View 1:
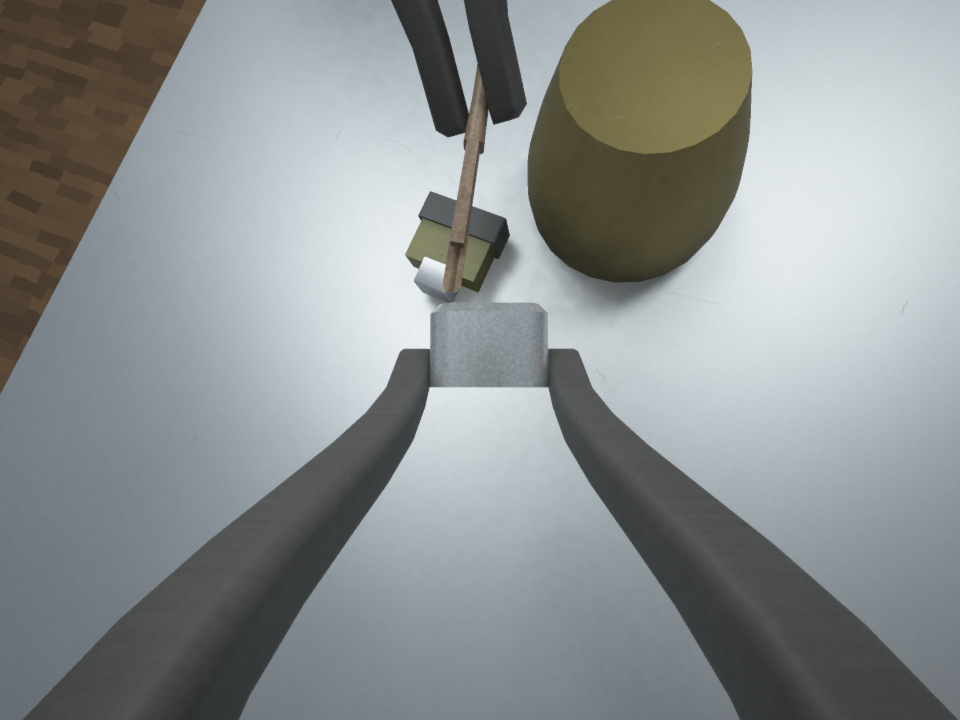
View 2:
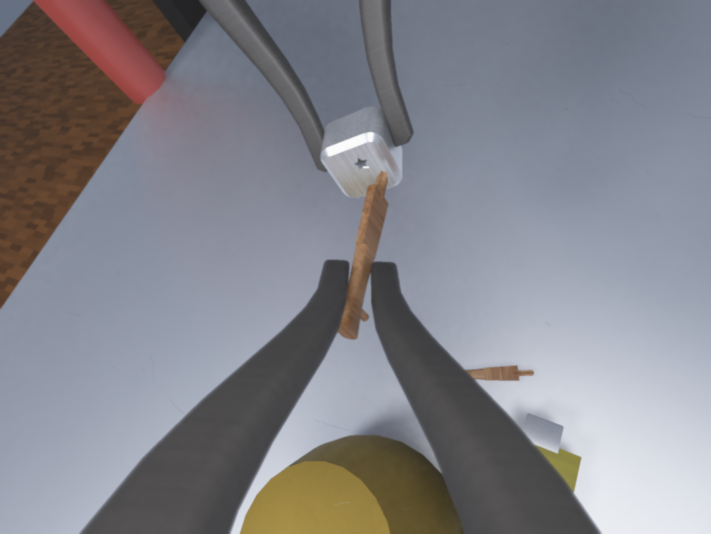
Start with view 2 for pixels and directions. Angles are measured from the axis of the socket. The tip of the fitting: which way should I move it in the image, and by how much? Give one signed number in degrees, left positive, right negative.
8°
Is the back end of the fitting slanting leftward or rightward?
It slants leftward.
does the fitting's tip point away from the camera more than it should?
no
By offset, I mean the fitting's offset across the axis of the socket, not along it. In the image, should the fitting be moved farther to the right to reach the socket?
No
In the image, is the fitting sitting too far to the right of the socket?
Yes
